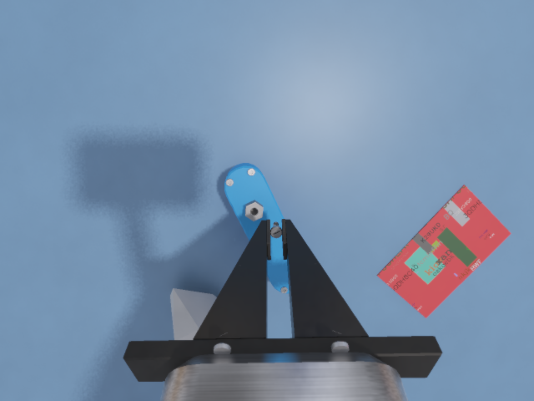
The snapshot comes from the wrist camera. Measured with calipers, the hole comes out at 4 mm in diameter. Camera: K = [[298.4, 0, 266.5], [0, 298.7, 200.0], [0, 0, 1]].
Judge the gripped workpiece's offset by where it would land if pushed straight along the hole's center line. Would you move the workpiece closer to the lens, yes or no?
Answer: Yes
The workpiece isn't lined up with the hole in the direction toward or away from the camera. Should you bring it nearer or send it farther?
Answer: Nearer
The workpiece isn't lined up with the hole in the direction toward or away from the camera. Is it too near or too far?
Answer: Too far
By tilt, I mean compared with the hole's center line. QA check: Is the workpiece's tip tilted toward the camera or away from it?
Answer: The tip is tilted 4° away from the camera.
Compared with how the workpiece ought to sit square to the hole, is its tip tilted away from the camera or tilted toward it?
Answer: Away from the camera
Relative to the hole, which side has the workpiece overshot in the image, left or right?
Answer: Right
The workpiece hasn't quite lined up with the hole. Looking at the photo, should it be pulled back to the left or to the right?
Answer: It should be pulled back to the left.
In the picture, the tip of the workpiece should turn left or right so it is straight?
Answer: left
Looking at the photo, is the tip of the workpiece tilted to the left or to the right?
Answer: To the right.
